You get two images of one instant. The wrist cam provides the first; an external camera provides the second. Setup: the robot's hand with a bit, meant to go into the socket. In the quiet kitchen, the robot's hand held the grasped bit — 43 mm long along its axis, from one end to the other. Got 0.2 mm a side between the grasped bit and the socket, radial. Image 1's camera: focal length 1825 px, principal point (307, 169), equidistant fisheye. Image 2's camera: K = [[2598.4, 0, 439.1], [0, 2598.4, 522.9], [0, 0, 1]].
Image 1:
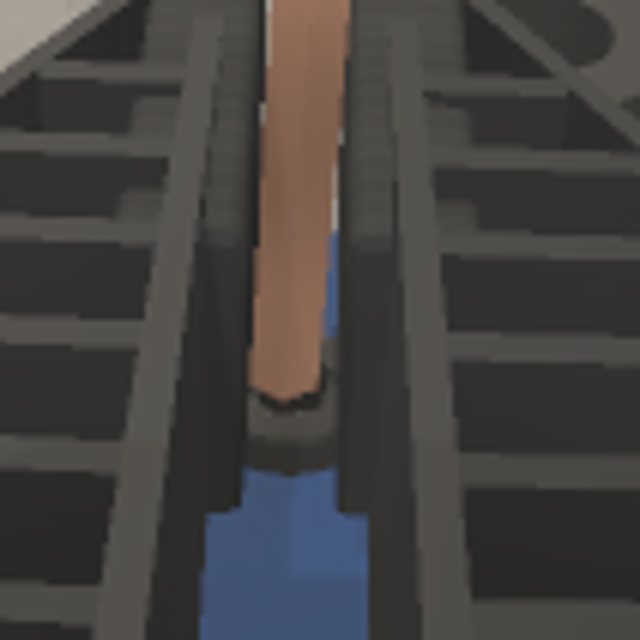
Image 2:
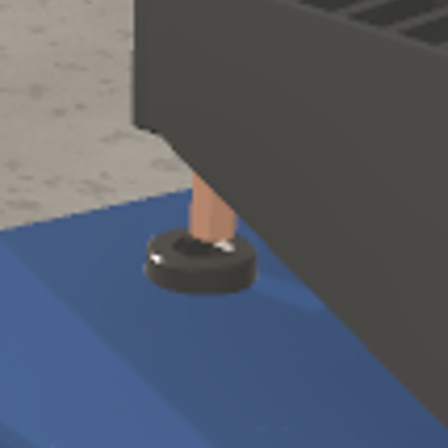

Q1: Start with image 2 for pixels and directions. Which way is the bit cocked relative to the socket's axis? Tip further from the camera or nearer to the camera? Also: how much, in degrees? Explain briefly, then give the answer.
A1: If it were straight, the bit would be seen about 68° from end-on
It's seen about 69° from end-on
Its rear end leans 69 - 68 = 1° further from the camera, so its tip points nearer to the camera
Answer: 1° nearer

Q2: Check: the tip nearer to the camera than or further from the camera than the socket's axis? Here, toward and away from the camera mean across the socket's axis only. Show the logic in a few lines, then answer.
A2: Image 2: tip at (212, 235), socket at (202, 247)
Image 1: tip at (284, 377), socket at (288, 382)
Let g be the gap along the axis, d the offset away from image 2's camera, and s the offset to the right in image 2
s ≈ 1.0 mm
In image 2 it looks 1.3 mm out along the axis: 0.93 g + 0.38 d = 1.3
In image 1 it looks -0.3 mm across the axis (right is positive): 0.79 d + 0.62 s = -0.3
Solving: g = 1.9 mm, d = -1.2 mm
Answer: nearer

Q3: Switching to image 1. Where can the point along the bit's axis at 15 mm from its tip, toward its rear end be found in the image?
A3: (296, 201)

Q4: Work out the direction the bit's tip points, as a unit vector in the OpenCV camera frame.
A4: [-0.06, 0.80, 0.60]

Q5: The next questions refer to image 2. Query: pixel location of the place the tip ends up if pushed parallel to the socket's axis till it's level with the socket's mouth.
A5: (211, 251)

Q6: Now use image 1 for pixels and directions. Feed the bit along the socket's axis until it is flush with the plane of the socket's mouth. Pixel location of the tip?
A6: (283, 397)
